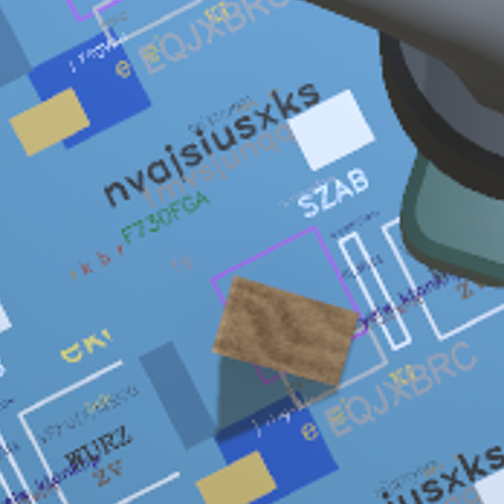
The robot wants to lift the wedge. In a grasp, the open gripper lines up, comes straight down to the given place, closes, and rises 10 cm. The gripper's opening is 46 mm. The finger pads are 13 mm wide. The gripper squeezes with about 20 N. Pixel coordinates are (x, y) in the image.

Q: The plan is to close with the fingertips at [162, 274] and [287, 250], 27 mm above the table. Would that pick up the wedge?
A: No.
